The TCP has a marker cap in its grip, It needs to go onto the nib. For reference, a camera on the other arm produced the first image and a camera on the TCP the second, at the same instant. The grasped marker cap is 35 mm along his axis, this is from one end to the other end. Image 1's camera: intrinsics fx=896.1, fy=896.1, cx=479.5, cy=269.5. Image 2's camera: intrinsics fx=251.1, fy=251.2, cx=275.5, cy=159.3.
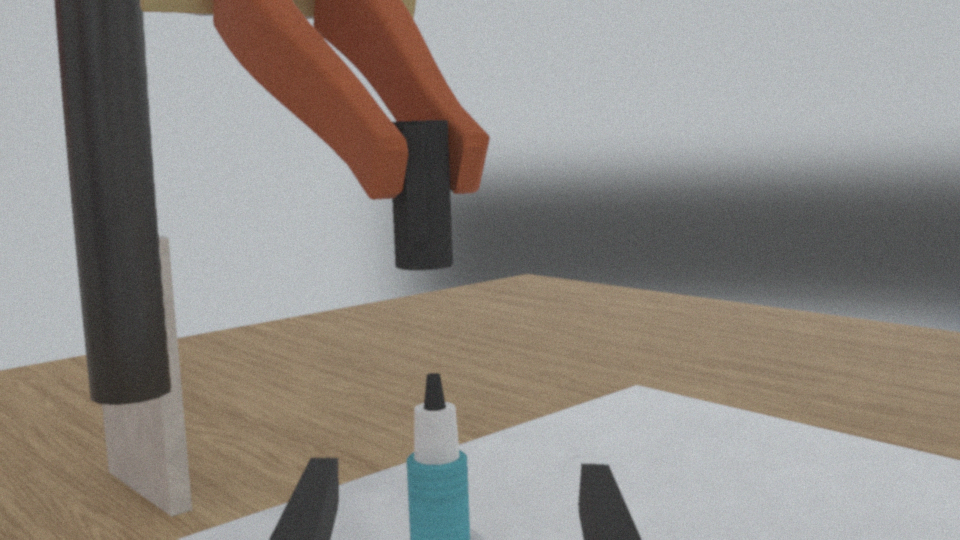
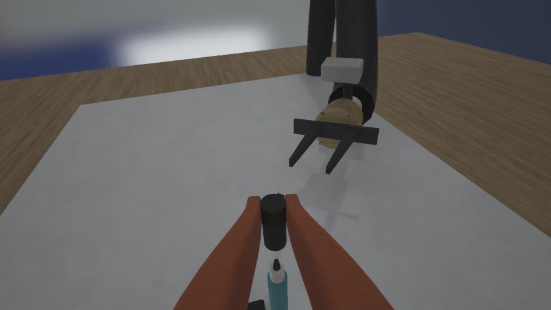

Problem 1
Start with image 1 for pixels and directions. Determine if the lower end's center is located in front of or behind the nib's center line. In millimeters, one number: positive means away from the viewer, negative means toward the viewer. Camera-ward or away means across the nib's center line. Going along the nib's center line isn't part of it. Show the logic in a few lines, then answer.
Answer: Image 1: lower end at (424, 266), nib at (433, 374)
Image 2: lower end at (275, 241), nib at (276, 260)
Let g be the gap along the axis, d the offset away from image 1's camera, and s the offset to the right in image 1
s ≈ -1.1 mm
In image 1 it looks 26.6 mm out along the axis: 0.96 g + 0.26 d = 26.6
In image 2 it looks 11.4 mm out along the axis: 0.51 g - 0.79 d + 0.35 s = 11.4
Solving: g = 27.0 mm, d = 2.5 mm
=> 2.5
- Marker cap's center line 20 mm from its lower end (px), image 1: (420, 184)
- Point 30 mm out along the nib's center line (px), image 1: (428, 255)
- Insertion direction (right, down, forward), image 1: [0.03, 0.99, 0.15]
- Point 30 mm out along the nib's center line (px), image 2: (274, 234)
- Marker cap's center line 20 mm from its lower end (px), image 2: (274, 221)
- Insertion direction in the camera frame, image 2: [0.03, 0.79, 0.61]
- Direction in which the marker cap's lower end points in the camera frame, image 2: [0.03, 0.79, 0.61]
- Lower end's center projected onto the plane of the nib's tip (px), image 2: (276, 264)
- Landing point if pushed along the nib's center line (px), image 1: (428, 372)
